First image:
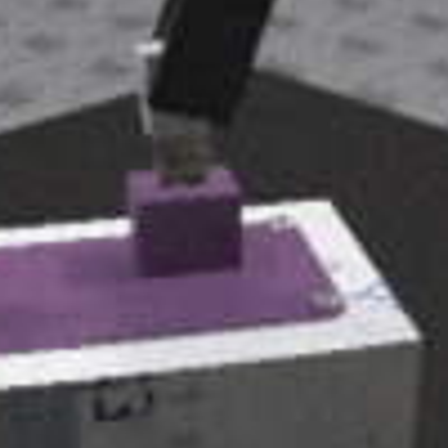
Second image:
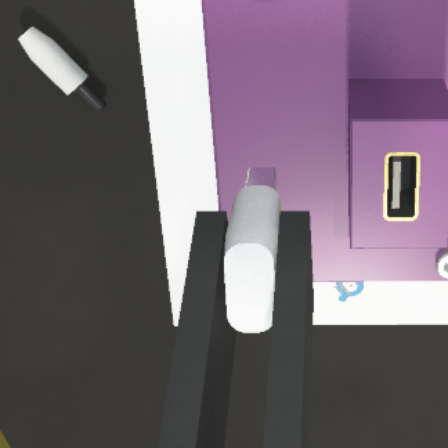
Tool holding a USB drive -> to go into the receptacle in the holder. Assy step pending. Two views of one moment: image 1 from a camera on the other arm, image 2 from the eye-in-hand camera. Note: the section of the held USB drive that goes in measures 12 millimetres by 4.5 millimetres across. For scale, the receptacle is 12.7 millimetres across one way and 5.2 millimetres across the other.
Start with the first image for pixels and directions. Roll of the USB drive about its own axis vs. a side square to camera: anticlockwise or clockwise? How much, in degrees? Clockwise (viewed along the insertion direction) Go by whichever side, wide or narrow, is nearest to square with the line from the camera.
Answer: Unclear from this view: somewhere between 28° clockwise and 13° anticlockwise. A closer look or another angle would help.
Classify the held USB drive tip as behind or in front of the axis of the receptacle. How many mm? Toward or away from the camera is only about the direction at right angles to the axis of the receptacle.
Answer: in front, 24 mm
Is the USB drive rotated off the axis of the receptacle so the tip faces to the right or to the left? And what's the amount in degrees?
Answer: right, 6°
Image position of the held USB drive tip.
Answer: (184, 176)
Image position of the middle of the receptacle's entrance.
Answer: (183, 182)
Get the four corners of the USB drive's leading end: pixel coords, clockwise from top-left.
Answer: (158, 177), (207, 168), (211, 175), (161, 185)
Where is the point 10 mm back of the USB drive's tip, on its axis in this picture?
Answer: (178, 137)
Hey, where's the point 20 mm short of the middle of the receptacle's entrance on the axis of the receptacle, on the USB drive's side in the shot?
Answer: (181, 109)
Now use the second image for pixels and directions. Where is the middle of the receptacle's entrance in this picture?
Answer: (401, 187)
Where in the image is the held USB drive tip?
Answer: (263, 200)
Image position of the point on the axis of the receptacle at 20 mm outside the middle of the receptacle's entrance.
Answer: (410, 241)
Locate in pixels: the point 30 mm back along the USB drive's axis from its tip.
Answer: (251, 280)
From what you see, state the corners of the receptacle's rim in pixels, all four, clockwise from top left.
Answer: (388, 155), (417, 155), (414, 217), (386, 217)
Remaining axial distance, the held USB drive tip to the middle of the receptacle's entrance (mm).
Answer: 12 mm
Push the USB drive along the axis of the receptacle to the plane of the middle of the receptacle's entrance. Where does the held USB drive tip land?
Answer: (268, 170)
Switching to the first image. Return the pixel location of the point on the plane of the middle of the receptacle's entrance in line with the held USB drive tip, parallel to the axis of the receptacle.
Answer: (185, 223)
